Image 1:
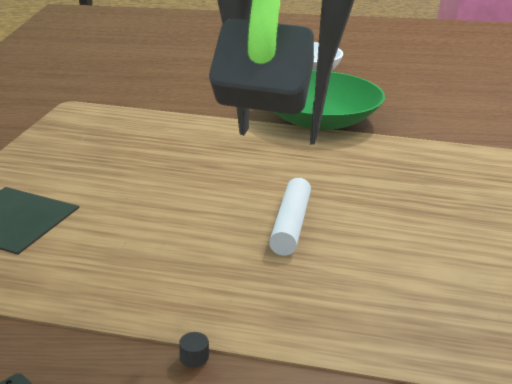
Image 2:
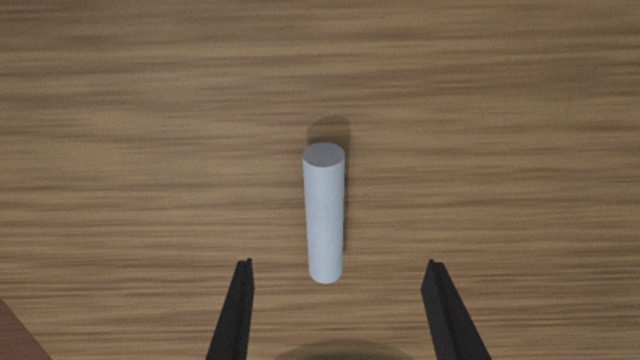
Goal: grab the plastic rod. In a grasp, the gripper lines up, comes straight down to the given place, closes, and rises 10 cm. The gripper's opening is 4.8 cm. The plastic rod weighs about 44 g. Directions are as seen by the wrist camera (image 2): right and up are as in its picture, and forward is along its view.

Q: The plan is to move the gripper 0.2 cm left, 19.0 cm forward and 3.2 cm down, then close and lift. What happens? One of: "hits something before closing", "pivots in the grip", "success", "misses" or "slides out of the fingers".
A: success

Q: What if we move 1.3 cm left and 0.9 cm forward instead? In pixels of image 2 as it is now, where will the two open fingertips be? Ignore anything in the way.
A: (214, 266) and (373, 267)

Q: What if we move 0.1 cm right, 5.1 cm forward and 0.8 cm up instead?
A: (275, 224) and (395, 226)

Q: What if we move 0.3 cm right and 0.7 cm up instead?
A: (263, 249) and (434, 250)

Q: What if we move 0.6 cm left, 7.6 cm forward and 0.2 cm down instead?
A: (265, 240) and (370, 241)
